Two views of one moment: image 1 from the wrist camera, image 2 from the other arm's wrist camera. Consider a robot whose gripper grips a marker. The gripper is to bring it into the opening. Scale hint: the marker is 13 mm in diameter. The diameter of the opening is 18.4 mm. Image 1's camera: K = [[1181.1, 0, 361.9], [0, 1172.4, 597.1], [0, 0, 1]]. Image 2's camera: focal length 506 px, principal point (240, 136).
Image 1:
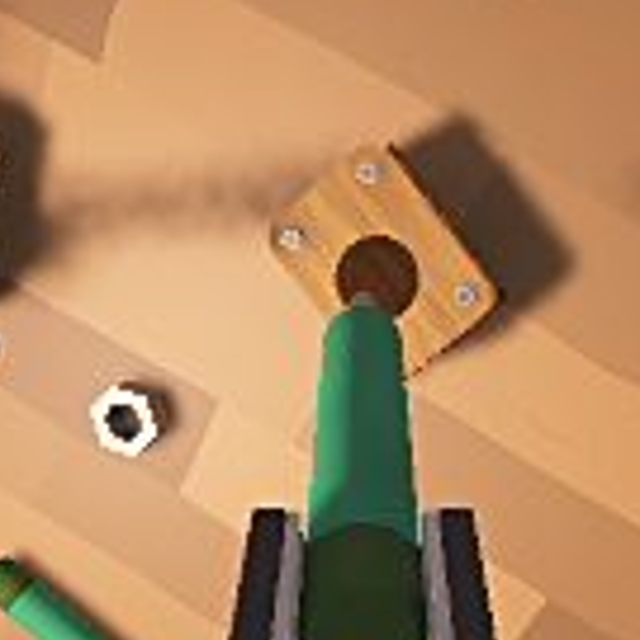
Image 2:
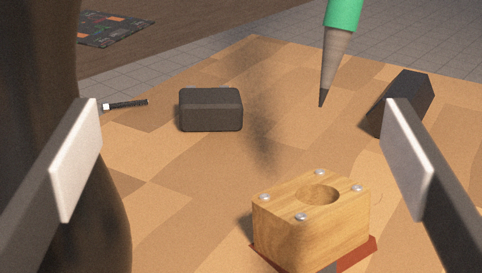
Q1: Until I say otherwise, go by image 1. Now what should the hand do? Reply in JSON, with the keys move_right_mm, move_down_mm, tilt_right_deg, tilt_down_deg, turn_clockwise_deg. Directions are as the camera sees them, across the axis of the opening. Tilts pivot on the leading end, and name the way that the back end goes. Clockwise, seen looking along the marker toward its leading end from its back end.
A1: {"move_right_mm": -3.3, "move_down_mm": -1.5, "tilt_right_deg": -10, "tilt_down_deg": -15, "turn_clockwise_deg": 0}
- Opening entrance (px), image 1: (377, 279)
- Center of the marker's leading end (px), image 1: (362, 290)
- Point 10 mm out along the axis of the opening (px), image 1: (369, 280)
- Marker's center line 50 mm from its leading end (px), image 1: (362, 386)
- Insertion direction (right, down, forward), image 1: [0.17, -0.27, 0.95]
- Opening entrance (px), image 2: (317, 194)
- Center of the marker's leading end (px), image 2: (319, 107)
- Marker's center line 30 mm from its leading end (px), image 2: (338, 30)
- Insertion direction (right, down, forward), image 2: [0.06, 0.92, 0.38]
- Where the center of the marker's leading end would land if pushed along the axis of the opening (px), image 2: (319, 190)
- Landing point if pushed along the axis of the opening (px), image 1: (392, 286)
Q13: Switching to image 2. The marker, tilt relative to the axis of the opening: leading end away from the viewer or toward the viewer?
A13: Toward
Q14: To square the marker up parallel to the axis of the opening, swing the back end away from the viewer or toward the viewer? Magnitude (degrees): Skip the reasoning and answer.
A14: Toward, 12°
